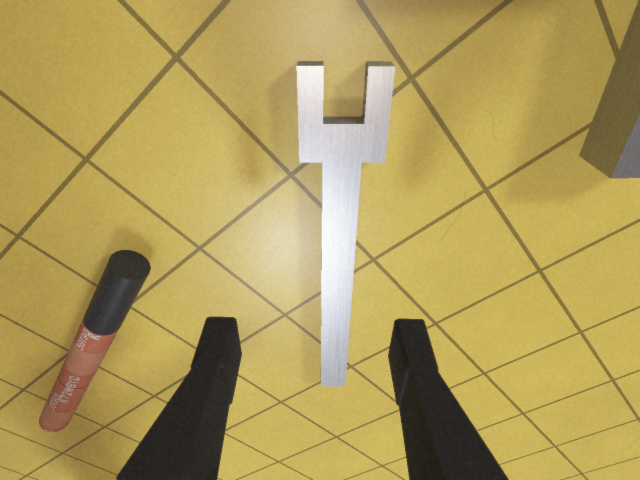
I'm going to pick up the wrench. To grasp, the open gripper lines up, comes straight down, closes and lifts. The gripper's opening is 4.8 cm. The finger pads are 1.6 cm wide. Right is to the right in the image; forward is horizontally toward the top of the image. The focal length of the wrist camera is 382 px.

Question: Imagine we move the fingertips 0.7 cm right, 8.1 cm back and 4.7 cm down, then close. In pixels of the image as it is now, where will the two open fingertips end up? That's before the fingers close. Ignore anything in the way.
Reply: (285, 369) and (374, 370)

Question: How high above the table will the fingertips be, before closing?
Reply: 0.3 cm

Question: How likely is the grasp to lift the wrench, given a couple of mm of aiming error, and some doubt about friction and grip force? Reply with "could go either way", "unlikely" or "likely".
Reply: likely
